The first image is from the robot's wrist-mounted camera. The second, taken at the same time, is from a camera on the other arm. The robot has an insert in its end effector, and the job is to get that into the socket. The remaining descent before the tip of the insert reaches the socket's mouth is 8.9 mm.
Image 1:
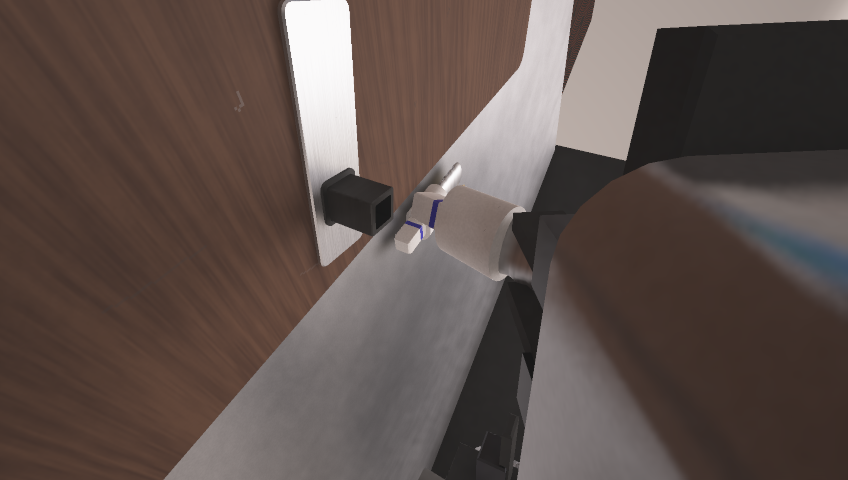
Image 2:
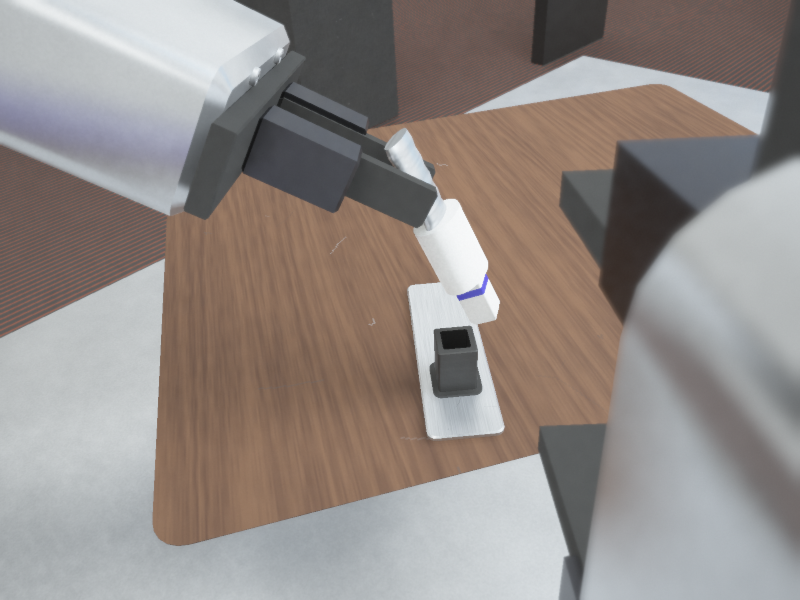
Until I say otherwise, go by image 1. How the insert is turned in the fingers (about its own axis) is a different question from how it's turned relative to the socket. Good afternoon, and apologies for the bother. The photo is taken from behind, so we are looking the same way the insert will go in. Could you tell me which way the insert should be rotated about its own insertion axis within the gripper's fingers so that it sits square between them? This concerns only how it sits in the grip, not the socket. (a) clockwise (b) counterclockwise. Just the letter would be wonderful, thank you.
b
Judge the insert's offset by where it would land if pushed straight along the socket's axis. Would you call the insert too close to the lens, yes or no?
No
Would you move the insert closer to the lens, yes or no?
Yes
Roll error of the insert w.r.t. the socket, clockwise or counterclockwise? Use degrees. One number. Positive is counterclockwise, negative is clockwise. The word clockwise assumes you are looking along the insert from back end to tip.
-18.7
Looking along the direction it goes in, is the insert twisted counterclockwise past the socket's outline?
No.
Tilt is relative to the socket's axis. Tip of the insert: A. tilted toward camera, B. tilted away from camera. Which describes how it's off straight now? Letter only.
B
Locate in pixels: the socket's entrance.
(383, 212)
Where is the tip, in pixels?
(420, 203)
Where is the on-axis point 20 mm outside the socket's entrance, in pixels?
(434, 229)
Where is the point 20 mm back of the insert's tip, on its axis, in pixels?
(458, 221)
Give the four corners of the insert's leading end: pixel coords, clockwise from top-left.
(414, 193), (431, 193), (427, 213), (410, 214)
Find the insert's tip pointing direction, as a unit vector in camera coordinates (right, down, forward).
[-0.62, -0.36, 0.70]
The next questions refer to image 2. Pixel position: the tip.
(487, 315)
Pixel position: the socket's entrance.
(455, 339)
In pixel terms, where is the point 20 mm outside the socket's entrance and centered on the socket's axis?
(455, 294)
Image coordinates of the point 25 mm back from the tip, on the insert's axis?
(456, 257)
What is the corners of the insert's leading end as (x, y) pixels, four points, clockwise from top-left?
(478, 311), (499, 306), (495, 319), (474, 325)
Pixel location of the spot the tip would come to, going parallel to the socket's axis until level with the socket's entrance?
(486, 335)
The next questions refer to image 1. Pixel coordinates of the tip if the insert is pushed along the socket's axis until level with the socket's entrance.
(400, 196)
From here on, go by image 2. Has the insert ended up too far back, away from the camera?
Yes
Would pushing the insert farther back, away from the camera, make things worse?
Yes
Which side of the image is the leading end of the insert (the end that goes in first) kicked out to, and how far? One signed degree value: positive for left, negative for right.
-24.7°
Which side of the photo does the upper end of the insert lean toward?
The left.
